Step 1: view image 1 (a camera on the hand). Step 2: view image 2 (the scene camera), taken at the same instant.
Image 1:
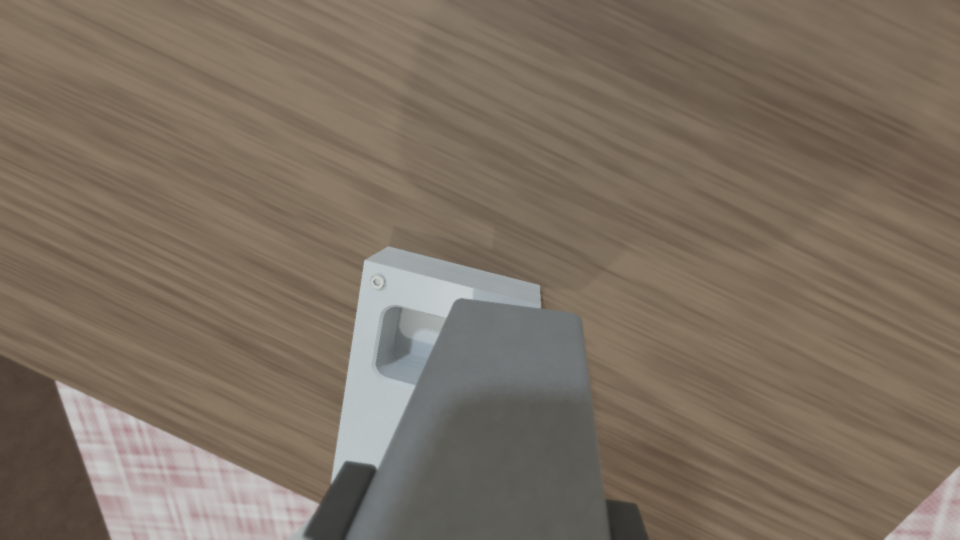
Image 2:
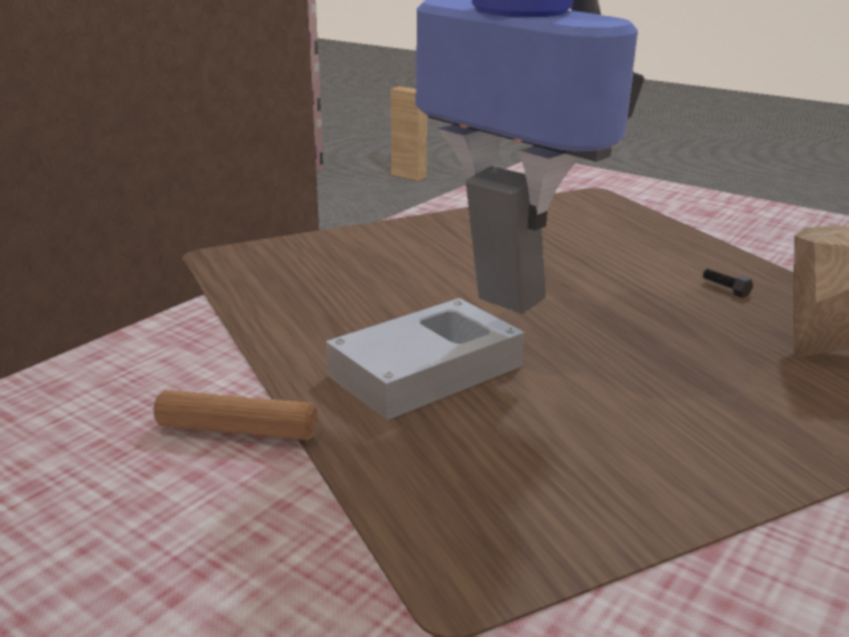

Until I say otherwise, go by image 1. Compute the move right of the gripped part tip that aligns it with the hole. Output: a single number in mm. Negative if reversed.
-20.7
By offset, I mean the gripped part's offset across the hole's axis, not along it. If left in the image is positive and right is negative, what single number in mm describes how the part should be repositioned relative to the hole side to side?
+20.7 mm
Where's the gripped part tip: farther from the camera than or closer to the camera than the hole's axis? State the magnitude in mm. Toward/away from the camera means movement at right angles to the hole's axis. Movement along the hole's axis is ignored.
23.3 mm closer
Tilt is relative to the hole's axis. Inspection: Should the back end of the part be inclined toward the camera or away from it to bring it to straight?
The back end should be inclined 10° toward the camera.
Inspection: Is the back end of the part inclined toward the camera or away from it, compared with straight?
The back end is inclined 10° away from the camera.
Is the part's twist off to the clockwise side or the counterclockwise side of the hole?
counterclockwise
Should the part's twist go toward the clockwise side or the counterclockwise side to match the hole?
clockwise
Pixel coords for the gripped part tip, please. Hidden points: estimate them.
[513, 339]
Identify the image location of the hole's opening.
[432, 355]
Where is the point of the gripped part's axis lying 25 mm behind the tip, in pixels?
[502, 409]
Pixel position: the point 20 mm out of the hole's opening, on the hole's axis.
[414, 388]
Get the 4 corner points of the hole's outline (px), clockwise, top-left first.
[384, 304], [496, 334], [477, 404], [372, 375]
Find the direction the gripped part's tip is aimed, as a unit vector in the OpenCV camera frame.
[0.16, -0.41, 0.90]
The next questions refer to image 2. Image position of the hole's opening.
[454, 325]
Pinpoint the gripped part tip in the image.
[512, 298]
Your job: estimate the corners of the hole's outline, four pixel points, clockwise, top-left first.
[416, 320], [452, 308], [493, 331], [457, 344]
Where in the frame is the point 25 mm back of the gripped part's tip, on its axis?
[508, 258]
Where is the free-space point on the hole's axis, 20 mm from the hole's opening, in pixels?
[455, 293]
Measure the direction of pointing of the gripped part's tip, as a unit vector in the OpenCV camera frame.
[0.13, 0.84, 0.52]
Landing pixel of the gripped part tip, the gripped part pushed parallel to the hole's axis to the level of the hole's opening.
[510, 329]
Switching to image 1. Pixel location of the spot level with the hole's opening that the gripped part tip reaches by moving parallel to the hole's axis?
[516, 313]
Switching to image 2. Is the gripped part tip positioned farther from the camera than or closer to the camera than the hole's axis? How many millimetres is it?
2.3 mm closer
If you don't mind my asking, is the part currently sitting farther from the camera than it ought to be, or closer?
closer
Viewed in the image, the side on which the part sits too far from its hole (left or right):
Right
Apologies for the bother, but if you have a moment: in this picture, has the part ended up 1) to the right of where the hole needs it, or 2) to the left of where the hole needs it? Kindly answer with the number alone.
1
